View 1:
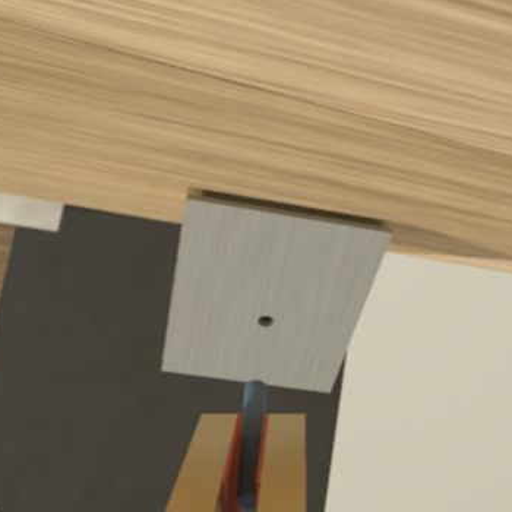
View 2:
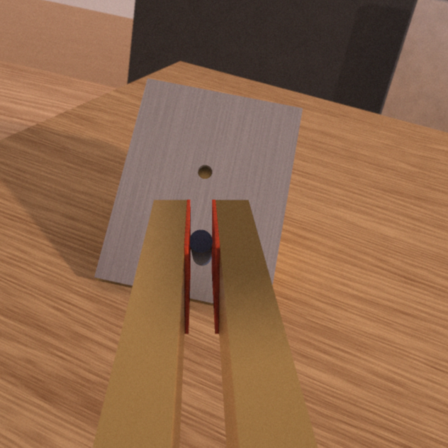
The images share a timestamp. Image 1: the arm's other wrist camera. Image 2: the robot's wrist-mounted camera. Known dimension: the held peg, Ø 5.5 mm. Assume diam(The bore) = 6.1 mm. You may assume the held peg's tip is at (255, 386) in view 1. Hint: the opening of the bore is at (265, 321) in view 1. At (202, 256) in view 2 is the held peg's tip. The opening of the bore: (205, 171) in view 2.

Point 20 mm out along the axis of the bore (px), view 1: (263, 366)
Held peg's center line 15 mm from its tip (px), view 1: (252, 440)
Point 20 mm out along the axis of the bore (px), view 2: (205, 155)
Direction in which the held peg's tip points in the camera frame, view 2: [0.02, 0.26, 0.96]
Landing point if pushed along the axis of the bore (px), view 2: (201, 280)
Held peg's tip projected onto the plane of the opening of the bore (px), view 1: (266, 230)
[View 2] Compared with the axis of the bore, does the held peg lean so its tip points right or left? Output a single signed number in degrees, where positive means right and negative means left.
1
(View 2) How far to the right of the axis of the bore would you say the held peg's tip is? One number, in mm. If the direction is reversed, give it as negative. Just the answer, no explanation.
-2
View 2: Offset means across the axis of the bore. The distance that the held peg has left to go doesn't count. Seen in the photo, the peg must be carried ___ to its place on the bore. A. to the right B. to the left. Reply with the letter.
A
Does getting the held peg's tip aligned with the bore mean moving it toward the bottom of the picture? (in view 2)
No
